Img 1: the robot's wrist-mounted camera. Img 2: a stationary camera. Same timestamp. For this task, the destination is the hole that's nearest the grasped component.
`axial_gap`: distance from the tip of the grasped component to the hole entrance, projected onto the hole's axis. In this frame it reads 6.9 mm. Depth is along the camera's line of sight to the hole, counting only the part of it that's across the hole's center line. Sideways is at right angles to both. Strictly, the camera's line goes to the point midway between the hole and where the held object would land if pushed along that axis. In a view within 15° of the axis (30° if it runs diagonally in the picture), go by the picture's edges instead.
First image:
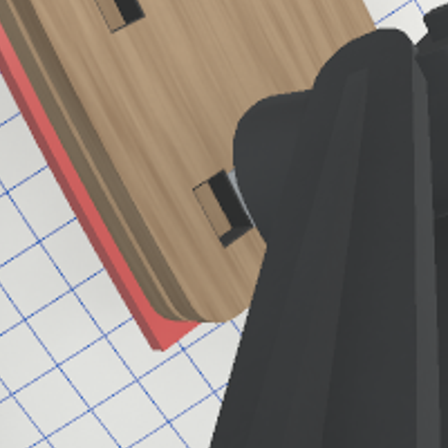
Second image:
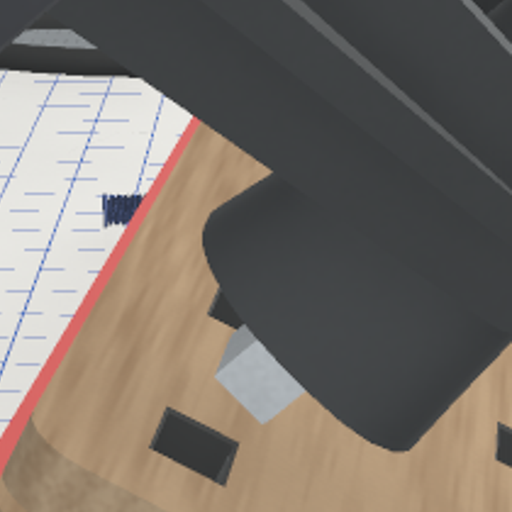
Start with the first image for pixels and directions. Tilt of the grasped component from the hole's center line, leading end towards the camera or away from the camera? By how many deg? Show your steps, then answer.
If it were straight, the grasped component would be seen about 34° from end-on
It's seen about 54° from end-on
Its back end leans 54 - 34 = 20° away from the camera, so its leading end points towards the camera
Final answer: Towards, 20°

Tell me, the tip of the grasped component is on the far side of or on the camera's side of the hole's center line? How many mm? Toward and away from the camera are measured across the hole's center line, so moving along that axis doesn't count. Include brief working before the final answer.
The first image: leading end at (248,192), hole at (223,208)
The second image: leading end at (244,381), hole at (195,445)
Let g be the gap along the axis, d the offset away from the first image's camera, and s the offset downward in the first image
s ≈ -1.8 mm
In the first image it looks 4.2 mm out along the axis: 0.54 g + 0.84 d + 0.01 s = 4.2
In the second image it looks 7.0 mm out along the axis: 0.93 g - 0.12 d - 0.35 s = 7.0
Solving: g = 6.9 mm, d = 0.6 mm
Final answer: Far side, 0.6 mm

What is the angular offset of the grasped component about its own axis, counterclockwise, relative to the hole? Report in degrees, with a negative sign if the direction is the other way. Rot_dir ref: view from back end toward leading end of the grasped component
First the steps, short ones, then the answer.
Across its leading end, its midline runs from (235,166) to (261,218)
Matched to the hole, that would run from (236,166) to (261,218)
So it's rolled about 1° counterclockwise
Final answer: 1

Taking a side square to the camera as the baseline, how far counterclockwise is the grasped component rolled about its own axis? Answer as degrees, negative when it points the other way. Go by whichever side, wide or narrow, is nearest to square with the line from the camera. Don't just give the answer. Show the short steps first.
Across its leading end, its midline runs from (235,166) to (261,218)
Square to the camera, that would run from (240,164) to (257,221)
So it's rolled about 17° counterclockwise
Final answer: 17

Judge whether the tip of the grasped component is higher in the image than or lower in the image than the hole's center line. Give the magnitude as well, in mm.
Higher, 1.8 mm

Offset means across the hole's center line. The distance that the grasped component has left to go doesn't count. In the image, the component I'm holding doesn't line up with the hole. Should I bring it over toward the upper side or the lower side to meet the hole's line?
lower

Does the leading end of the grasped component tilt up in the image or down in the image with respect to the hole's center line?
Down

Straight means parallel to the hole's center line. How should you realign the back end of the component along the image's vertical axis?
Tilt it down

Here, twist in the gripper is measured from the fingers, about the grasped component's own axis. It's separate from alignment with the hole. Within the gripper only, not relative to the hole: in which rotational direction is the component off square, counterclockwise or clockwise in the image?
Clockwise

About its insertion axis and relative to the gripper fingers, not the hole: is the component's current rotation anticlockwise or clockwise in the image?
clockwise
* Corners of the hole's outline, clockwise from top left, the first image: (194,190), (223,171), (252,225), (224,245)
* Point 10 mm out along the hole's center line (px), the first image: (259,202)
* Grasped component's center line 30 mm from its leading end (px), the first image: (419,142)
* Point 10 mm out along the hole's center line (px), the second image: (245,350)
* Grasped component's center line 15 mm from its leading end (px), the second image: (374,273)
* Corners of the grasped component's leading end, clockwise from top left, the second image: (229,339), (274,384), (261,424), (214,377)
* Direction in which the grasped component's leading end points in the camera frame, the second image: [-0.62, 0.65, 0.44]
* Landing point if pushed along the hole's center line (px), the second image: (209,446)
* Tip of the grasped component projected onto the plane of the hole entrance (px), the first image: (225,197)

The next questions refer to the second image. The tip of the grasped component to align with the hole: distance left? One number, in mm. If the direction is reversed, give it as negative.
1.1

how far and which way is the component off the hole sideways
1.1 mm right
